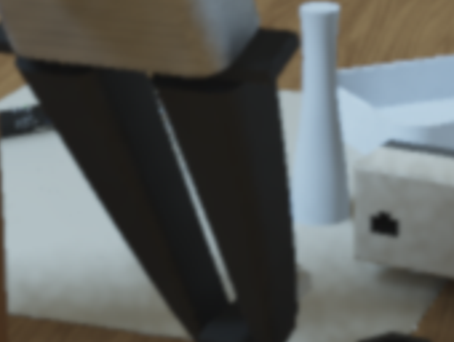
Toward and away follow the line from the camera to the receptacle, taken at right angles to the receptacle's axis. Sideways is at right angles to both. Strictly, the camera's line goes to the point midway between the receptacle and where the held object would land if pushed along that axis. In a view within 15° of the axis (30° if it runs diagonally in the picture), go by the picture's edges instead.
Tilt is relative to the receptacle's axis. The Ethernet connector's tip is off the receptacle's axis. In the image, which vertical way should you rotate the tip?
Down

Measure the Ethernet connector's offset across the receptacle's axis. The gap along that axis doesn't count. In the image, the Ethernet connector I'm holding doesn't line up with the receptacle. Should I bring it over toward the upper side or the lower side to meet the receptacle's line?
lower

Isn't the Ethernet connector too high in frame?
Yes

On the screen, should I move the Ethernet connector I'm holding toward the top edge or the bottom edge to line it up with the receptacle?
bottom

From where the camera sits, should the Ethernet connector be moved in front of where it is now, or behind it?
behind
